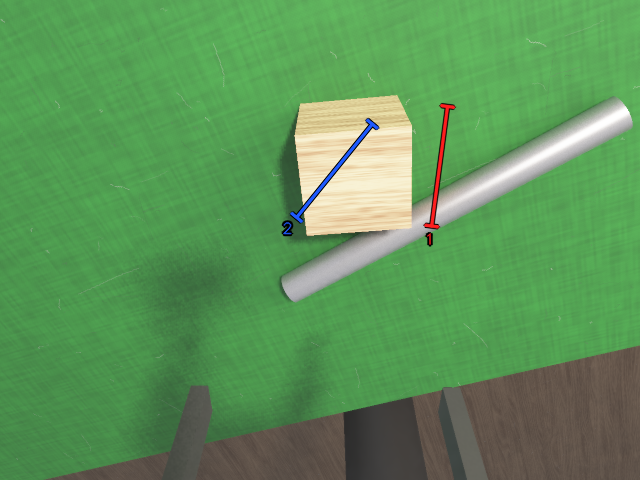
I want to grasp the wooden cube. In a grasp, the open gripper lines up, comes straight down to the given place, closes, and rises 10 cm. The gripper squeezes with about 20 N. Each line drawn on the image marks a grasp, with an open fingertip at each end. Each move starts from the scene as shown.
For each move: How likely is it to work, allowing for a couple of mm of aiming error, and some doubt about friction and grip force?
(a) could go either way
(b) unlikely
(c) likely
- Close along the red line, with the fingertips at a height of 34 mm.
b
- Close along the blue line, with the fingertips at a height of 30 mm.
b
